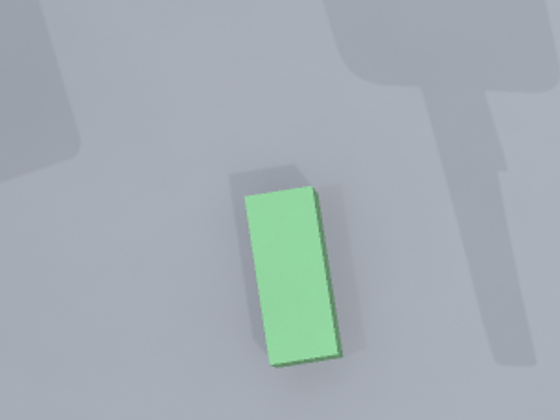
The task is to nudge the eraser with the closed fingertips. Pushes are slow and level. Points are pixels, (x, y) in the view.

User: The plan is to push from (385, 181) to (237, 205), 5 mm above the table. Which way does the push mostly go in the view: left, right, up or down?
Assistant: left

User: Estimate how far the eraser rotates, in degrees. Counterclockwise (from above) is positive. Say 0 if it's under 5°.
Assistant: 43
